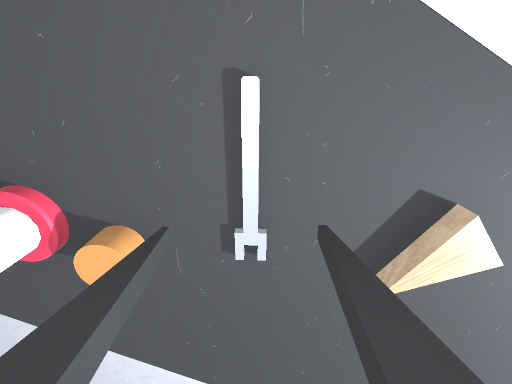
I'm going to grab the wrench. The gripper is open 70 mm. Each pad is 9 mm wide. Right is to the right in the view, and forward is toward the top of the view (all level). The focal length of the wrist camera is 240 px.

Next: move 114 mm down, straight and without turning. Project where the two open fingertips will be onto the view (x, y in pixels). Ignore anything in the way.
[215, 165] and [291, 164]

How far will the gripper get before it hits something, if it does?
All the way

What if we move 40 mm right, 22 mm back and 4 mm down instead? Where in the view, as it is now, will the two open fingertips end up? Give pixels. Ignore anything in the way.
[254, 265] and [388, 265]

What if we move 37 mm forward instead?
[160, 157] and [326, 154]

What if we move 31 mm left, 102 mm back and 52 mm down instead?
[173, 300] and [255, 300]
